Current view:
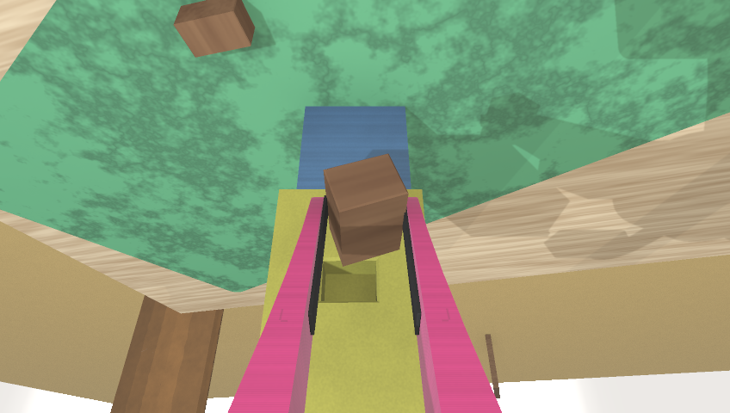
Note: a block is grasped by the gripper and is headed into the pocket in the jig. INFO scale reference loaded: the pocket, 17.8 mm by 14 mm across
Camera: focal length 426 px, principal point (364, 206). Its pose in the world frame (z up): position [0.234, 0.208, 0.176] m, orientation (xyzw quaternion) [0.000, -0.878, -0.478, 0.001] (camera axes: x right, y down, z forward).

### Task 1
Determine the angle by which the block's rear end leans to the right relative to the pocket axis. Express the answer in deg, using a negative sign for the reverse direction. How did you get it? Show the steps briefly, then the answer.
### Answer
Tip at (363, 239)
20 mm back along its center line: (364, 199)
If it were straight, that would be at (363, 201)
The difference has a component of 1.1 px to the right
At about 3.94 px/mm, that's 1.1 / 3.94 = 0.3 mm
Its rear end leans asin(0.3 / 20) = 1° that way, so its tip points to the left
Final answer: 1

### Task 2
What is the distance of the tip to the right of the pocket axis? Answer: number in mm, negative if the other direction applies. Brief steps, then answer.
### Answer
Tip at (363, 239), pocket at (349, 279)
Gap along the axis ≈ 19.0 mm
Pushed straight in, it lands at (364, 266)
Its miss has a component of 15.3 px to the right
Scale that way ≈ 3.06 px/mm
Offset = 15.3 / 3.06 = 5.0 mm
Final answer: 5.0

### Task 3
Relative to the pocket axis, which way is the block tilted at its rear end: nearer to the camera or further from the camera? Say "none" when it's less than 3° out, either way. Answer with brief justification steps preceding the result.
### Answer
Tip at (363, 239)
20 mm back along its center line: (364, 199)
If it were straight, that would be at (363, 201)
The difference has a component of 2.3 px further from the camera
At about 3.28 px/mm, that's 2.3 / 3.28 = 0.7 mm
Its rear end leans asin(0.7 / 20) = 2° that way, so its tip points nearer to the camera
Final answer: none

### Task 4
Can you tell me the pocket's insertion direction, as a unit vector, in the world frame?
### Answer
[0.00, 1.00, 0.00]

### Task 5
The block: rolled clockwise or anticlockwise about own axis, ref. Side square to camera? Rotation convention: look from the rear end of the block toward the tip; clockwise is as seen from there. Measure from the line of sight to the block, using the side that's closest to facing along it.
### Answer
anticlockwise

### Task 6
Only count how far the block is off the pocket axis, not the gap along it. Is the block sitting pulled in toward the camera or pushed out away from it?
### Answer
Pushed out away from the camera, 4.2 mm.

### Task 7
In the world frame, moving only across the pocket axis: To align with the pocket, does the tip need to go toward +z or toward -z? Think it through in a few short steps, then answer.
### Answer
Move to the right ≈ -5.0 mm, along [-1.00, 0.00, -0.05]
Move further from the camera ≈ -4.2 mm, along [0.05, 0.00, -1.00]
z: -5.0 × -0.05 + -4.2 × -1.0 = 4.4 mm
Final answer: +z

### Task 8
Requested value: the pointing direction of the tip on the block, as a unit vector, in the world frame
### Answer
[0.01, 1.00, 0.03]

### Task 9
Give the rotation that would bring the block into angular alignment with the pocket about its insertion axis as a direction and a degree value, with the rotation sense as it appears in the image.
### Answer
clockwise 19 deg

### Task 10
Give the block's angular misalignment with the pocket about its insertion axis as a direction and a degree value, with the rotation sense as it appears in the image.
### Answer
anticlockwise 19 deg

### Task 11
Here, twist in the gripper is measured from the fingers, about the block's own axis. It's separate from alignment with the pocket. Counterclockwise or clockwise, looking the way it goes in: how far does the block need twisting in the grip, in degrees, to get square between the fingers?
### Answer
clockwise, 19 degrees

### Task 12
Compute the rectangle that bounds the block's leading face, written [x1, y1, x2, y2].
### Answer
[329, 213, 399, 267]

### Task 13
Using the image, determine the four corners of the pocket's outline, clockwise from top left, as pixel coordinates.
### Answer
(323, 259), (376, 259), (376, 299), (320, 300)

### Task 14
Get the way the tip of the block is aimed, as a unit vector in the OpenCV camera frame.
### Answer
[-0.01, 0.57, 0.82]
